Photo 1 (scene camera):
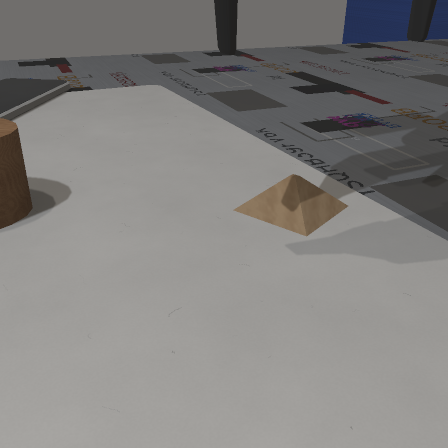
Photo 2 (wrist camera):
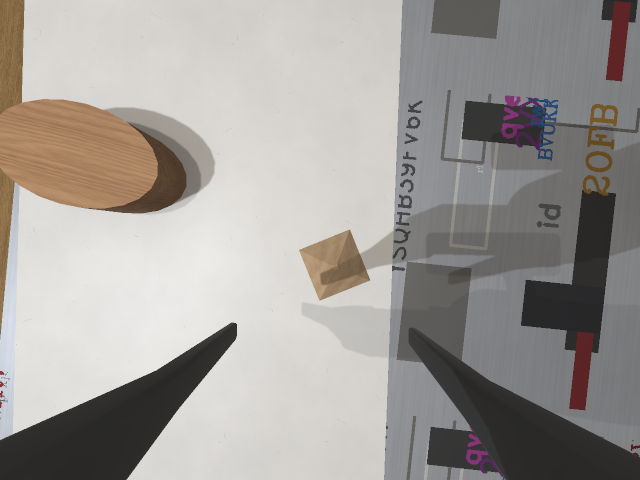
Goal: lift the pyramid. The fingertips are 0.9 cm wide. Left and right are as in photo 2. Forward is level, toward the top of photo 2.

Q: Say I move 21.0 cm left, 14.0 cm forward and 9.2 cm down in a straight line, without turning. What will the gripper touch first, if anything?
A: The oval block
